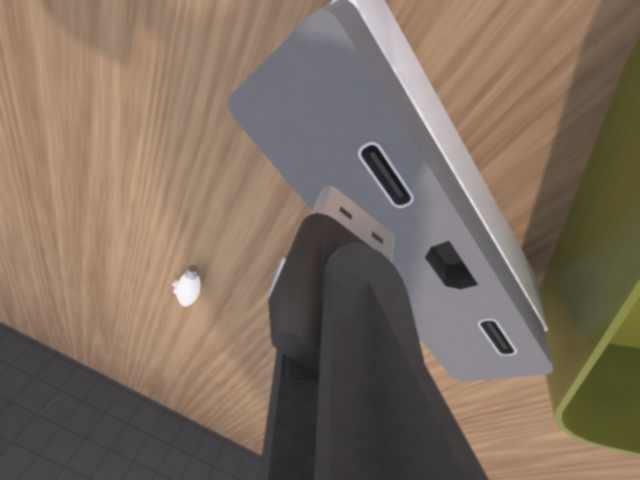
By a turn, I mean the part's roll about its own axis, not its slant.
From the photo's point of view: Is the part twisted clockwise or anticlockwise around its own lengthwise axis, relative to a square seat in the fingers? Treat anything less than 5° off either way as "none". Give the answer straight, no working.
none
